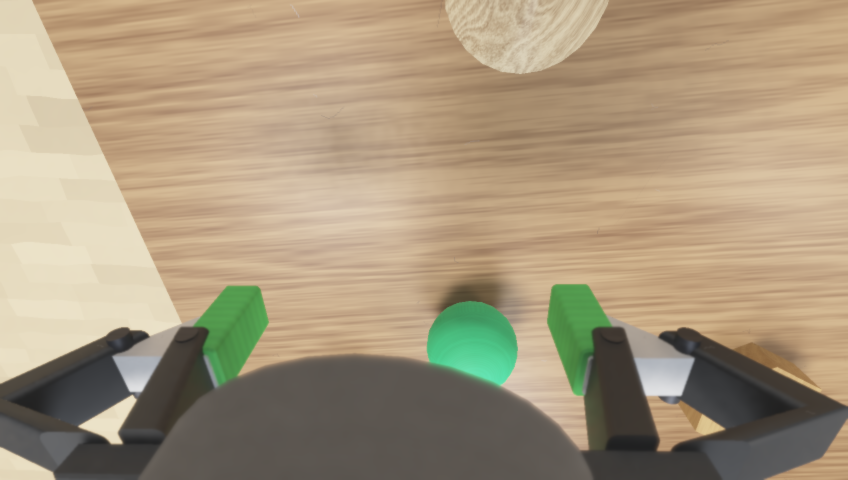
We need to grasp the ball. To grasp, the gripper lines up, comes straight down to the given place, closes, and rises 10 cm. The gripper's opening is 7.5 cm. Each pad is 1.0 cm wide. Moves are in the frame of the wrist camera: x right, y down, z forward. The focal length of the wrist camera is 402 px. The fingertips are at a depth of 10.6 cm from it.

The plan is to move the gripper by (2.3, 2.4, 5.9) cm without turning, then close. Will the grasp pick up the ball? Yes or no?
Yes
